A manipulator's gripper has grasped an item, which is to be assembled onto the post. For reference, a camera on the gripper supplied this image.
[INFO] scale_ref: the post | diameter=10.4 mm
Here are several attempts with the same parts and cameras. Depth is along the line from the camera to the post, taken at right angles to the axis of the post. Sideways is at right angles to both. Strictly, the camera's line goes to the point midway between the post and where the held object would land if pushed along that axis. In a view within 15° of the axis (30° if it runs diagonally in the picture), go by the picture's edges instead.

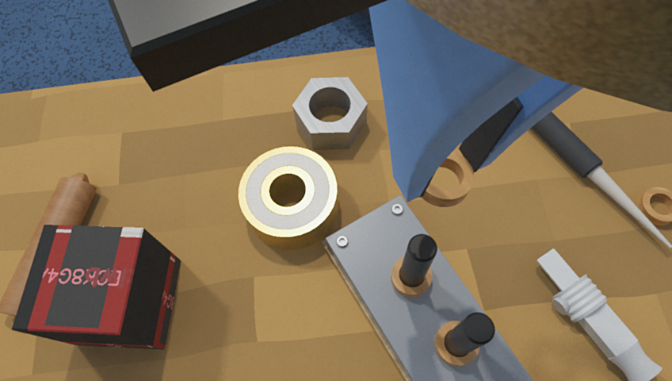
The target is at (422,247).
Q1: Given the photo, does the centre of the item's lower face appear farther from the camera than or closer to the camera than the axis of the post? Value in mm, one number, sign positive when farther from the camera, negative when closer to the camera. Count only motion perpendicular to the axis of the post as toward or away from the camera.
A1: 12

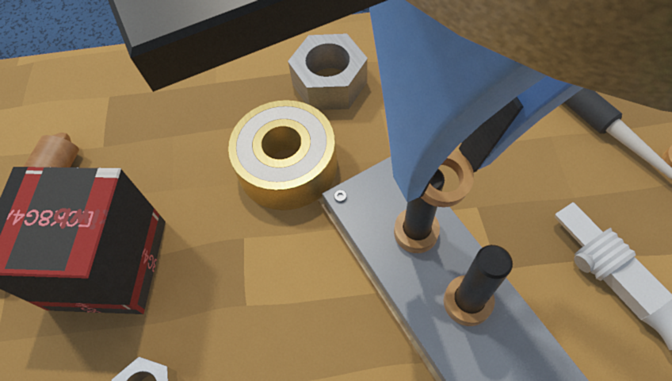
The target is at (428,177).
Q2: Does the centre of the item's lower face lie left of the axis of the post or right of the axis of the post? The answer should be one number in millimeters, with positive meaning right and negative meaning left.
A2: 4
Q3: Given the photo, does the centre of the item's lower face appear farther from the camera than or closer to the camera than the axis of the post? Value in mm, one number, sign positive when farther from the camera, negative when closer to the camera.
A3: -1

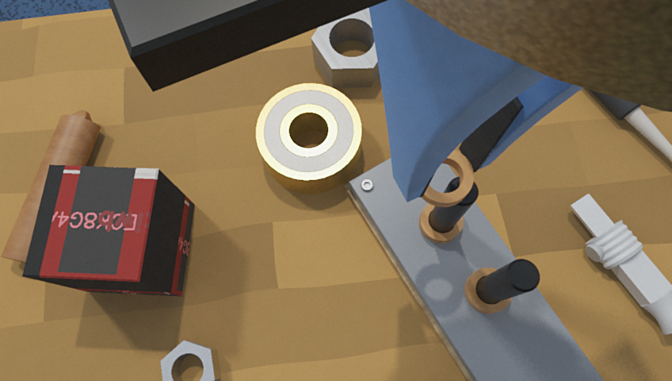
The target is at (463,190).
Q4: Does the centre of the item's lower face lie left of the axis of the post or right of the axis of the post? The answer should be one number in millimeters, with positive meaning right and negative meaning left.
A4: -9
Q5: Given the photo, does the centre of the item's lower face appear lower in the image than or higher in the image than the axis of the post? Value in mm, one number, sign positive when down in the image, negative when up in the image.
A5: 0
